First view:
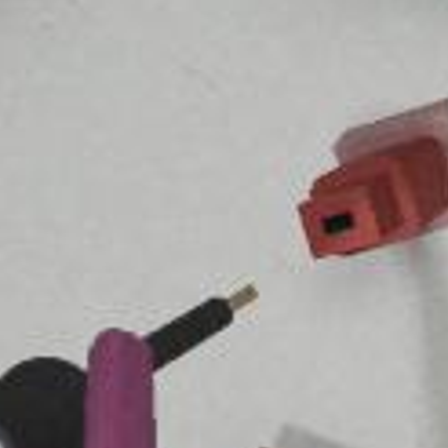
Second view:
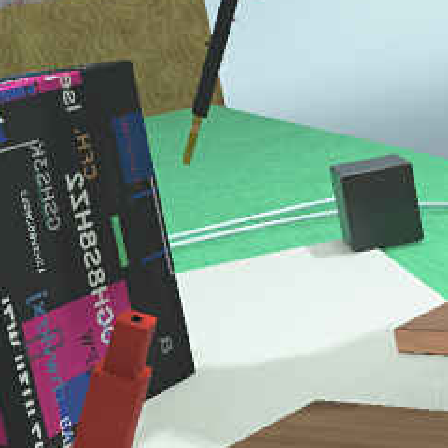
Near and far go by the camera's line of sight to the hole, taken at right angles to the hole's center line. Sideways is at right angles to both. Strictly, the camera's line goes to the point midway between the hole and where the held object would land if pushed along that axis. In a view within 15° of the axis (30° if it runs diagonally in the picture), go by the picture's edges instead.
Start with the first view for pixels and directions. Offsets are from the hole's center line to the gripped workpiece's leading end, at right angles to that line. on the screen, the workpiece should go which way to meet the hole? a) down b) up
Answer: b
